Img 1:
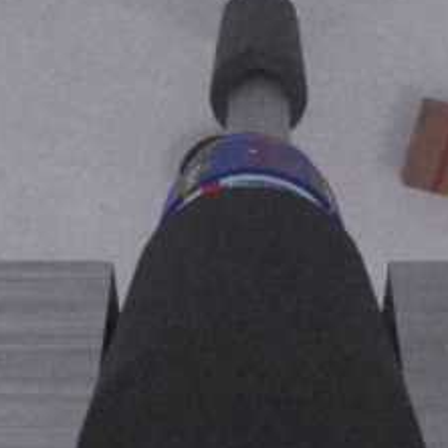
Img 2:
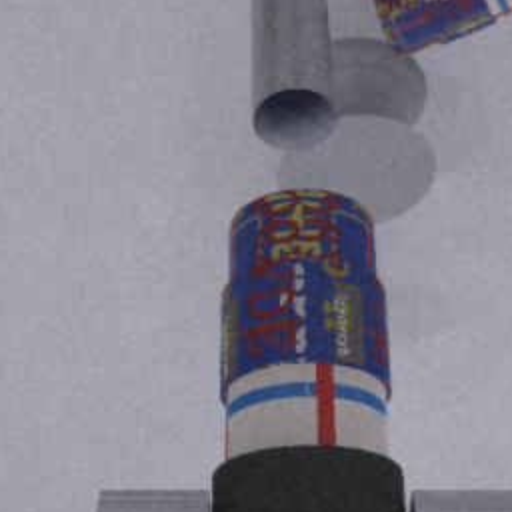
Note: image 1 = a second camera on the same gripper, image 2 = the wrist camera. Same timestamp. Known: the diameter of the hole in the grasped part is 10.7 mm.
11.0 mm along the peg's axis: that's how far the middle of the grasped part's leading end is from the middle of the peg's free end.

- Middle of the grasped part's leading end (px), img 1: [250, 205]
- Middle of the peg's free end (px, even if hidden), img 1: [257, 218]
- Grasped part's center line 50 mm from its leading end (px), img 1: [250, 404]
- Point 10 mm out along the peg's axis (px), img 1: [256, 253]
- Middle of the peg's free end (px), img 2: [294, 121]
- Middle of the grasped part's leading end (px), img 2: [301, 228]
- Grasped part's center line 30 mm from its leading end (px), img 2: [307, 470]
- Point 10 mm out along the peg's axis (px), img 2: [297, 183]
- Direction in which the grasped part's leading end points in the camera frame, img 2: [0.00, -0.91, 0.40]
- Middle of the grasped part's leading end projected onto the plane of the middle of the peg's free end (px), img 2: [298, 160]
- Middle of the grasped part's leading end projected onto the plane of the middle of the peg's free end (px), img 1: [251, 169]
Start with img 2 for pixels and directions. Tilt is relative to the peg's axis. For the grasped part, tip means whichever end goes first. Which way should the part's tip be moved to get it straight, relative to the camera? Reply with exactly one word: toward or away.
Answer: away
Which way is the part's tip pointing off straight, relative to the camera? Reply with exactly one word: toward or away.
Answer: toward
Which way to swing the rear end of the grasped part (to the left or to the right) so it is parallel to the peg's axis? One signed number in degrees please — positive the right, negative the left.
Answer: 1
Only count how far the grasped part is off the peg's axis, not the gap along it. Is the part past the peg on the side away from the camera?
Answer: Yes
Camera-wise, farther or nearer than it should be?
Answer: Farther
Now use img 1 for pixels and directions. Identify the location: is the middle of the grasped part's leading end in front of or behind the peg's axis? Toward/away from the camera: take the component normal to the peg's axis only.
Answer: In front
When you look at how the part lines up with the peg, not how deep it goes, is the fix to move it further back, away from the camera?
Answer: Yes
